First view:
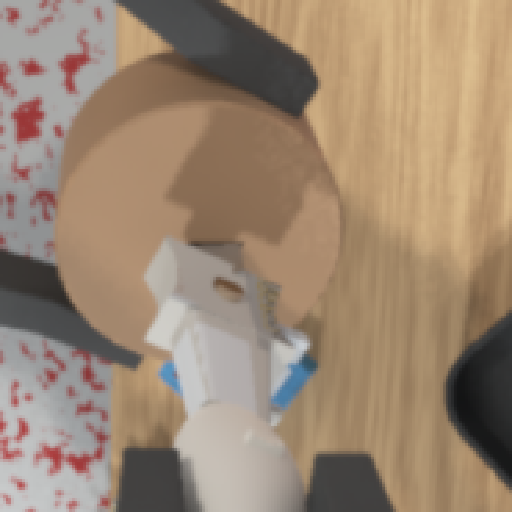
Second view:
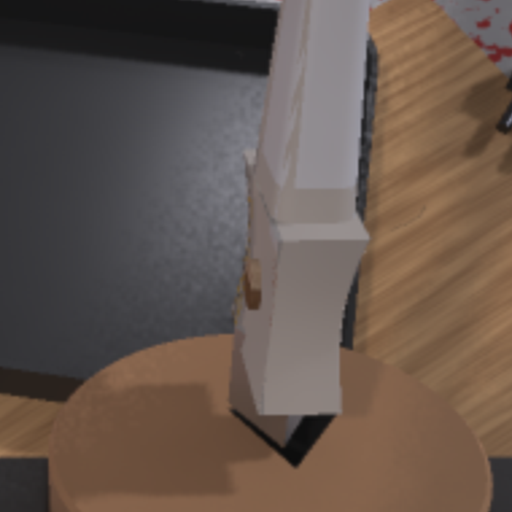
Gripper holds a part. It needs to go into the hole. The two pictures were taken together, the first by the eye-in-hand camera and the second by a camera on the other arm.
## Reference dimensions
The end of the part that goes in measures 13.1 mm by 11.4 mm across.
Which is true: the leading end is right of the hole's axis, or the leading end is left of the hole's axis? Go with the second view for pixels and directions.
left
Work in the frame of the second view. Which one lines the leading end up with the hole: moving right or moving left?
right
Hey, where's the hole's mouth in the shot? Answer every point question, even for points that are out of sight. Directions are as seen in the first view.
(204, 263)
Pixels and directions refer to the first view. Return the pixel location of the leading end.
(209, 259)
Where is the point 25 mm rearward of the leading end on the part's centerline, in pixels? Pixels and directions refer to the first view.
(217, 316)
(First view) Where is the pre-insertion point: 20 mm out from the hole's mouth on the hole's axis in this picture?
(211, 307)
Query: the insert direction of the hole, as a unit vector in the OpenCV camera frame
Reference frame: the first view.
[0.01, -0.55, 0.83]
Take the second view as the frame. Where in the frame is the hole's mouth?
(287, 427)
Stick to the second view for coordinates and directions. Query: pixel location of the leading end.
(274, 417)
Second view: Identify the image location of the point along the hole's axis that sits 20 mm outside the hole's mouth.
(301, 310)
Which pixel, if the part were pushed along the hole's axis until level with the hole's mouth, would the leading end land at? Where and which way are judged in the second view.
(273, 427)
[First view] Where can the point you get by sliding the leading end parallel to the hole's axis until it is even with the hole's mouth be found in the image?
(209, 256)
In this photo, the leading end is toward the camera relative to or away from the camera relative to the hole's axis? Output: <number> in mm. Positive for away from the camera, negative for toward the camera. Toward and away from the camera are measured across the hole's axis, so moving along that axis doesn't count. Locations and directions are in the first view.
-2
